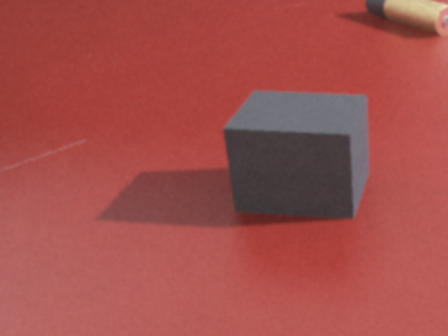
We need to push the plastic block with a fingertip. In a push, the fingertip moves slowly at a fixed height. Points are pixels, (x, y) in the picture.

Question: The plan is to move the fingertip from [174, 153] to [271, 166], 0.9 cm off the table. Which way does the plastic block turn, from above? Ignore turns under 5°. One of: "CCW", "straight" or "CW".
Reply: straight
